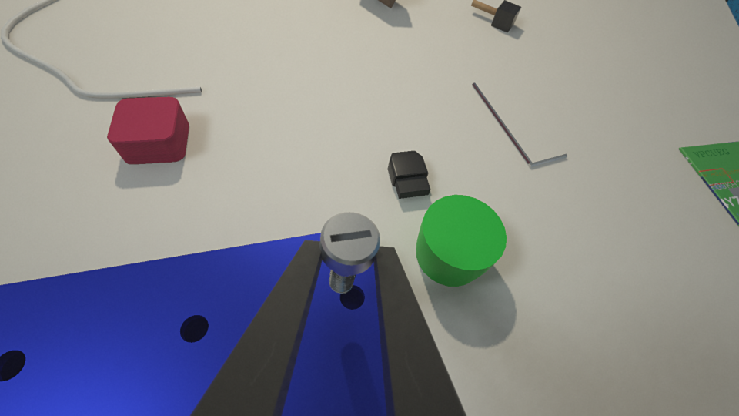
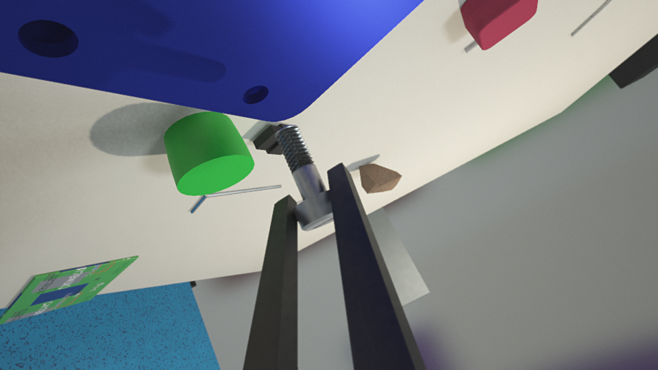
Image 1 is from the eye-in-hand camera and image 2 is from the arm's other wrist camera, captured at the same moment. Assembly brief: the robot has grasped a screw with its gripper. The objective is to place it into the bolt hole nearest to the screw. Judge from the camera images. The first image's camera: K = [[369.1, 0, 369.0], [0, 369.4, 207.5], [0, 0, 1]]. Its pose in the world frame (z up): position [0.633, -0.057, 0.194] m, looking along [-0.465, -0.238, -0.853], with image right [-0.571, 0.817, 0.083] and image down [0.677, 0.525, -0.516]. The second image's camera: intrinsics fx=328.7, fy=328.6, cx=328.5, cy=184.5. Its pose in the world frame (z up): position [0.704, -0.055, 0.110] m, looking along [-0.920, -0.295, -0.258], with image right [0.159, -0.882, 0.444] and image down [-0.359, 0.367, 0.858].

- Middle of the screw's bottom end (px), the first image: [341, 282]
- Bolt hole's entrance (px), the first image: [352, 297]
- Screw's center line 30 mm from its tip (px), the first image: [348, 248]
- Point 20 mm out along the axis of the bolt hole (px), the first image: [354, 281]
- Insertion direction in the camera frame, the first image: [-0.08, 0.52, 0.85]
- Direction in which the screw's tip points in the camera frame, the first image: [-0.14, 0.54, 0.83]
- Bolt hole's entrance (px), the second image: [255, 95]
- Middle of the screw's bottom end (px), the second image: [286, 131]
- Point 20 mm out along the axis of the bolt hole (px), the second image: [275, 134]
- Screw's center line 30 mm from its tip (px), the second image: [317, 200]
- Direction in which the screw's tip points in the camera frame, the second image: [-0.41, -0.89, 0.21]
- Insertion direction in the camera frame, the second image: [-0.44, -0.86, 0.26]
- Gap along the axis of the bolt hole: 22 mm
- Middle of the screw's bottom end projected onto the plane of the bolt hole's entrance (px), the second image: [264, 86]
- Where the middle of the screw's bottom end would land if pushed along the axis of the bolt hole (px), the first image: [340, 299]
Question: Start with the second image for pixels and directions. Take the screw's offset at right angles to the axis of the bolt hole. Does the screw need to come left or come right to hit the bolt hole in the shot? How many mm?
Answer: Left, 5 mm
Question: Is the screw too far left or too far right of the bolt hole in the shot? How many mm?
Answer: Right, 5 mm
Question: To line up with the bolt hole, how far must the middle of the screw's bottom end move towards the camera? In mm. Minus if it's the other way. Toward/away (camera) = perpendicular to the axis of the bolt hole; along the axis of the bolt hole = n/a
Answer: -3
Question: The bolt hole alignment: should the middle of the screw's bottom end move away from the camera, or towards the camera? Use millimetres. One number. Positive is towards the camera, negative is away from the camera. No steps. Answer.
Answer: -3
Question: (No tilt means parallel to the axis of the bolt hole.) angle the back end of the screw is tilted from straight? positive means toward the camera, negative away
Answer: -3°
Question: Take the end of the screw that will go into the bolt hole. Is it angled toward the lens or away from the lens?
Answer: Toward the lens
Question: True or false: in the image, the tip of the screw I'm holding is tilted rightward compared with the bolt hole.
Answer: True
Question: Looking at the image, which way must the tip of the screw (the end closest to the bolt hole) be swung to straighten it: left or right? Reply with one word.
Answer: left
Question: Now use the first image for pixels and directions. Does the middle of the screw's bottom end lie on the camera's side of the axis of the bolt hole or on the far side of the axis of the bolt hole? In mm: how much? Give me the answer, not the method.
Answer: Camera's side, 1 mm
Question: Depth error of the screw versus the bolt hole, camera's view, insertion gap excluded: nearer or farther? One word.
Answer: nearer
